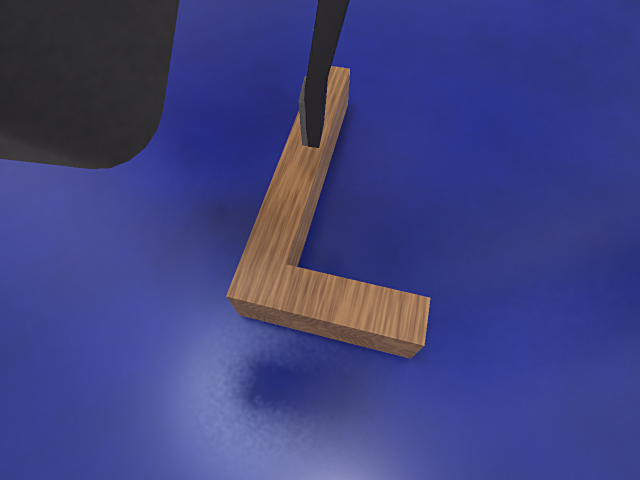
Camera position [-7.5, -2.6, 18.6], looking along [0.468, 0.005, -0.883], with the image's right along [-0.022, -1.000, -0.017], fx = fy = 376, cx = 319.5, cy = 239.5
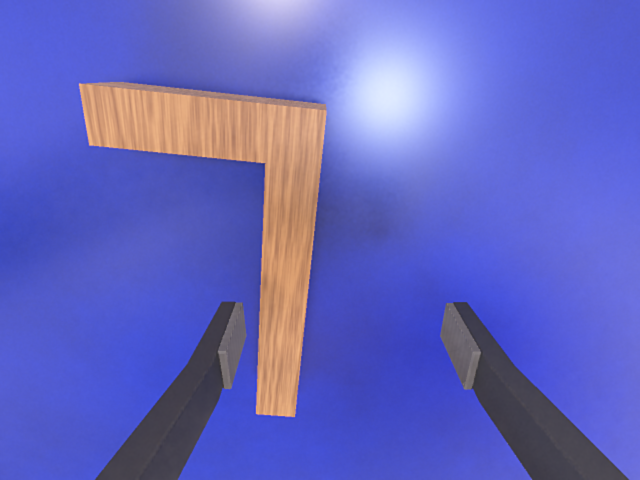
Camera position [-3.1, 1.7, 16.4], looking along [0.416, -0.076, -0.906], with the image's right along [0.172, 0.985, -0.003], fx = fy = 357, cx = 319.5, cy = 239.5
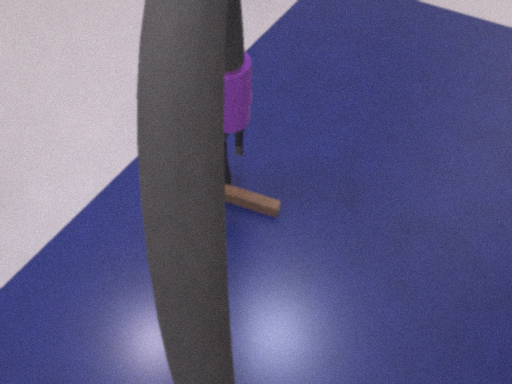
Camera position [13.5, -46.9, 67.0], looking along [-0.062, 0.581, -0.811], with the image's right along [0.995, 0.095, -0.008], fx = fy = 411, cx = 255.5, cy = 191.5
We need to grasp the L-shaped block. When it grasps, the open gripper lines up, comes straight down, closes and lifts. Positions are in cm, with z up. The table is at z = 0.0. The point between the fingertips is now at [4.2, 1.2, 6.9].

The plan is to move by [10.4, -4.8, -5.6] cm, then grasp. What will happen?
The fingers miss it, and close on air.

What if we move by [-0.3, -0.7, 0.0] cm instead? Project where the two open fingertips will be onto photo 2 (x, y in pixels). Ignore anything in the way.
[220, 314] and [419, 314]

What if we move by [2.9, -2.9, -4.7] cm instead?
[221, 315] and [354, 315]

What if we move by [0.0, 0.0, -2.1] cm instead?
[255, 284] and [425, 284]

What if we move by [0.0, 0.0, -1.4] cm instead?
[252, 294] and [430, 295]

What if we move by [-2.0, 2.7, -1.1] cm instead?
[315, 237] and [513, 237]

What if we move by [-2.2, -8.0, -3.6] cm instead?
[59, 247] and [217, 247]
